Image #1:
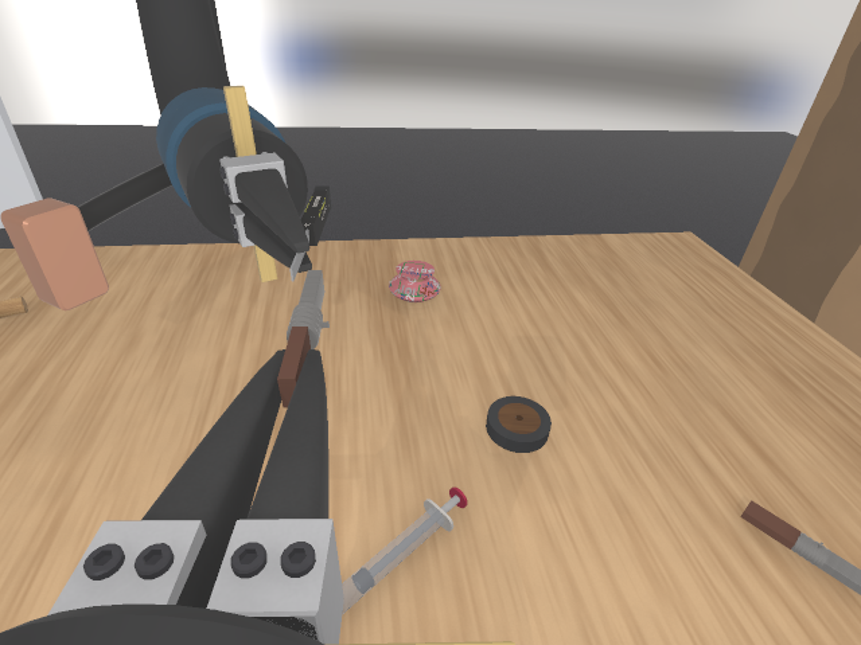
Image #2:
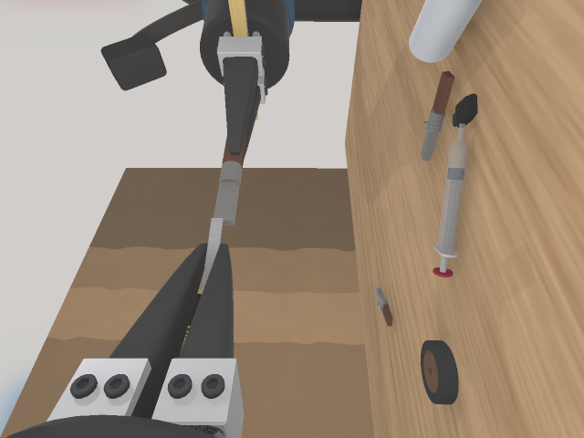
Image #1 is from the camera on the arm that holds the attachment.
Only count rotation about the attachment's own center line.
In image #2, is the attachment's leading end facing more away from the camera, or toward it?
Toward
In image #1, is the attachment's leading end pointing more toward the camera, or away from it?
Away
